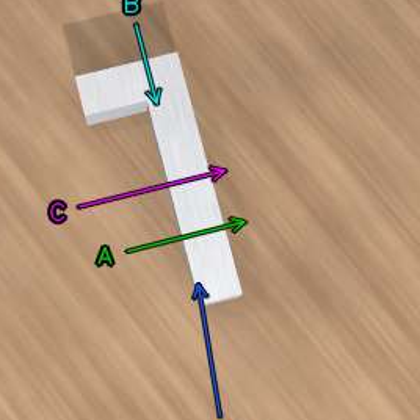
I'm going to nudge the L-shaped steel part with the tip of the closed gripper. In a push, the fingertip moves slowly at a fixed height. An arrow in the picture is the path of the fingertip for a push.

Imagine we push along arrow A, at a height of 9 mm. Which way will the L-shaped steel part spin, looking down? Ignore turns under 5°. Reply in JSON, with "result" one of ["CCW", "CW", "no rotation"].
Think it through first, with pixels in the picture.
The push goes from (127, 251) to (244, 221).
In the picture, it goes mostly right.
The center of mass is at (172, 161).
The push's line passes below the center of mass.
Pushing right, below the center of mass, turns it counterclockwise.
Answer: {"result": "CCW"}
